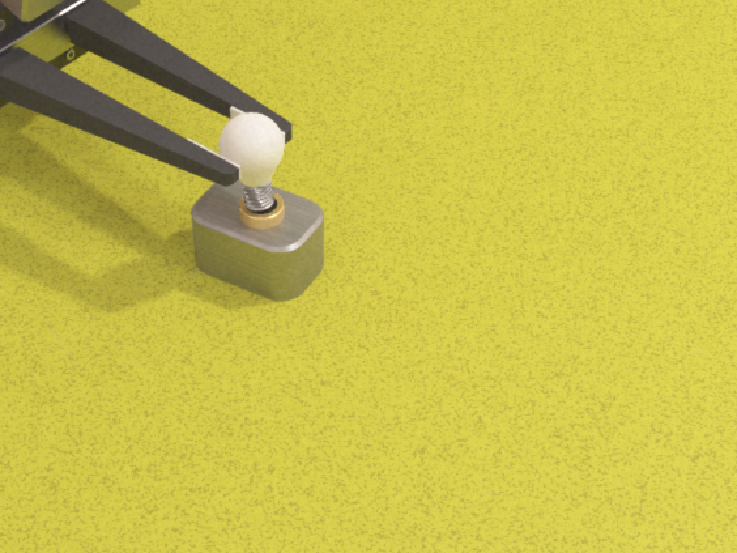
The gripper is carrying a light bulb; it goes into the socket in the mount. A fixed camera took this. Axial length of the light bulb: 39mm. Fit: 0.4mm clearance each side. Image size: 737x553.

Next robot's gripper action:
Swing the light bulb's top 5° right and 2° to the near side, pivoting on its lower end. Shift the light bulb 0.7 mm right and 0.8 mm to the far side. Then slide it straight in.
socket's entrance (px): (261, 203)
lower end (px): (259, 202)
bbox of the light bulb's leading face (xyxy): [245, 193, 273, 211]
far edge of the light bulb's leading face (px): (259, 193)
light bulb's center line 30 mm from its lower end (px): (250, 139)
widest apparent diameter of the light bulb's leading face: 29 px
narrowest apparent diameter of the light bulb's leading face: 18 px
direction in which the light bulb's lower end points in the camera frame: [0.10, 0.67, 0.73]
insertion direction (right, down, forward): [0.02, 0.65, 0.76]
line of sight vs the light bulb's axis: 53°
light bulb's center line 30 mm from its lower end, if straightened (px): (256, 140)
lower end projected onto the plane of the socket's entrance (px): (259, 205)
